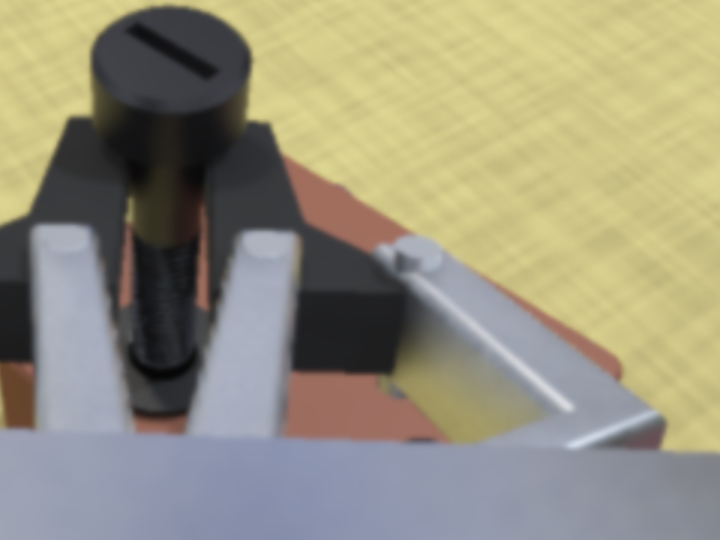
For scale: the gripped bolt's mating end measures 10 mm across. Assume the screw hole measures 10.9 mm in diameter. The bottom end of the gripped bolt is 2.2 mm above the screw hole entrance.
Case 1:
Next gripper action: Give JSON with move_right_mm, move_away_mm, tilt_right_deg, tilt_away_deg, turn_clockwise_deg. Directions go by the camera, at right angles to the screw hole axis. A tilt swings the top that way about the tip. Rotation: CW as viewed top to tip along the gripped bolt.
{"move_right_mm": 0.0, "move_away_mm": -0.1, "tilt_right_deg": 0, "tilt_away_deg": 0, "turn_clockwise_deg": 0}
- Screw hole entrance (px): x=162, y=351
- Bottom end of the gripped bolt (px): x=162, y=342
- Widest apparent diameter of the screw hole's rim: 70 px
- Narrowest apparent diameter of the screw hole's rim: 59 px
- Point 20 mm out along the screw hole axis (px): x=164, y=270
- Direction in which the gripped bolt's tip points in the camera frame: [-0.01, 0.70, 0.72]
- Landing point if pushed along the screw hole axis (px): x=162, y=351
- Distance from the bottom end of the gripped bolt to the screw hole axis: 0.01 cm
